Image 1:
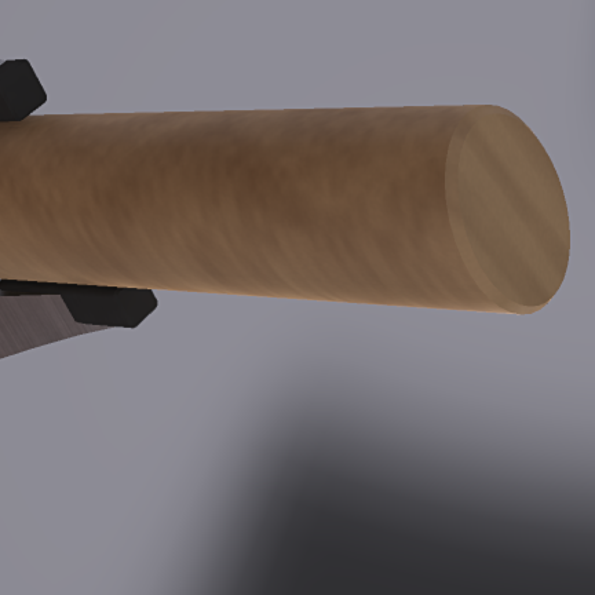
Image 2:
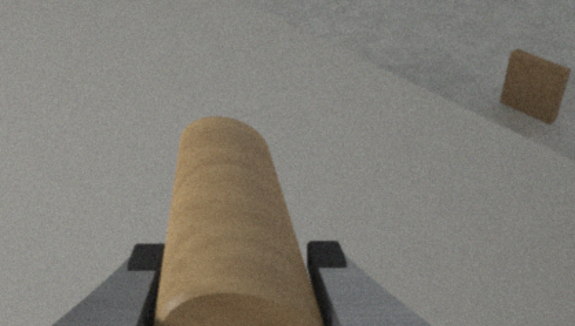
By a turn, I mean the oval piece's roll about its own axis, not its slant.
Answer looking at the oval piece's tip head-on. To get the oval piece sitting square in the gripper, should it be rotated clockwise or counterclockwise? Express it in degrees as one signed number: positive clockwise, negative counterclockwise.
20

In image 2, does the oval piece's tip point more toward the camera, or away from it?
away
